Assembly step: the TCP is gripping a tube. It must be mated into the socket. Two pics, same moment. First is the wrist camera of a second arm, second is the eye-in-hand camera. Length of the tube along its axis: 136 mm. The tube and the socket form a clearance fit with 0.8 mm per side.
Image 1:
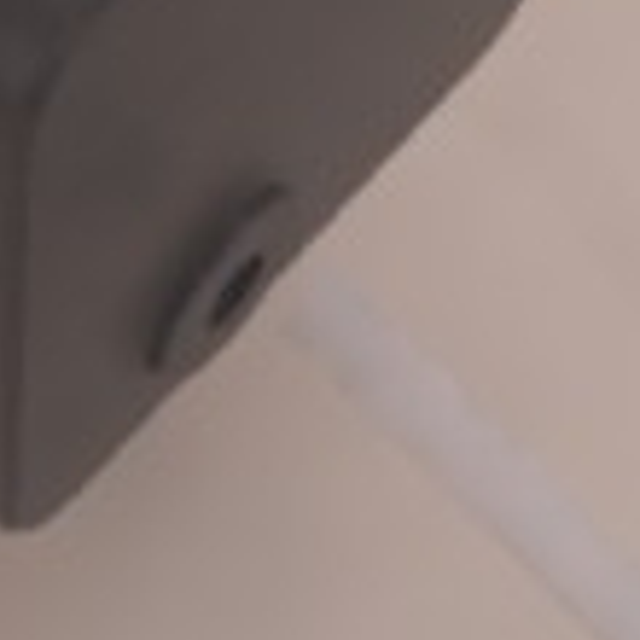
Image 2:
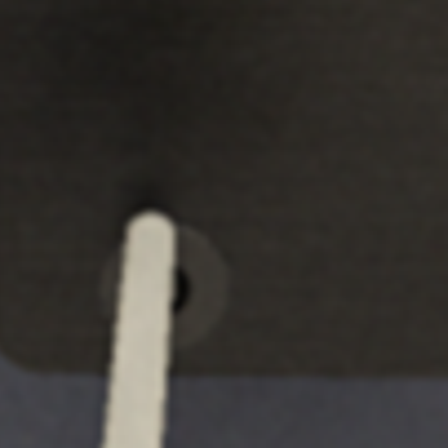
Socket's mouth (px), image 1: (236, 291)
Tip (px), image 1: (309, 300)
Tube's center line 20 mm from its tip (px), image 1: (490, 477)
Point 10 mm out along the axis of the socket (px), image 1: (329, 356)
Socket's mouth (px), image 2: (165, 289)
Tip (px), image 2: (151, 235)
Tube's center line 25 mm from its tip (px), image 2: (143, 323)
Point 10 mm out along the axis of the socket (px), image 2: (167, 309)
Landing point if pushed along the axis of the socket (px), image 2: (149, 221)
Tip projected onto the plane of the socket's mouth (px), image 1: (229, 245)
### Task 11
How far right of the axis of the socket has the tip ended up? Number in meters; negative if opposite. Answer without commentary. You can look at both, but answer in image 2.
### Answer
-0.001
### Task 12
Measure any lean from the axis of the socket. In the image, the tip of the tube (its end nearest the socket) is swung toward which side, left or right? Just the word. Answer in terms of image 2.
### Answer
right
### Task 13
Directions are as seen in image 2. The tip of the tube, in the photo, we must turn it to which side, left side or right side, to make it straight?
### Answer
left
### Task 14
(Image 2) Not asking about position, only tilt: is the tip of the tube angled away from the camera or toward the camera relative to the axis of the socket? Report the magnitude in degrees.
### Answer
13 degrees toward
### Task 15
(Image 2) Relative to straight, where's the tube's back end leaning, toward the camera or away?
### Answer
It's leaning away from the camera.
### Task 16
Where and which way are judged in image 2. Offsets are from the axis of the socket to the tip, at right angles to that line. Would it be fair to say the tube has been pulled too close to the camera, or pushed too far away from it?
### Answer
pulled
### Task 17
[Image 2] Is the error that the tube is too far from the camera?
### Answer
No
